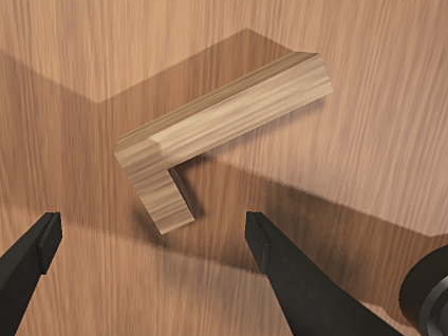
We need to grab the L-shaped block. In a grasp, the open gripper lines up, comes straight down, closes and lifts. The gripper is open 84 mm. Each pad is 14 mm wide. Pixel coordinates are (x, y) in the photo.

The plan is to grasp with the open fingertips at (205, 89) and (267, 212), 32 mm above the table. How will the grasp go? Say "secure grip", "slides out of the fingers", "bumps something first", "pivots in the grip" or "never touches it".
never touches it
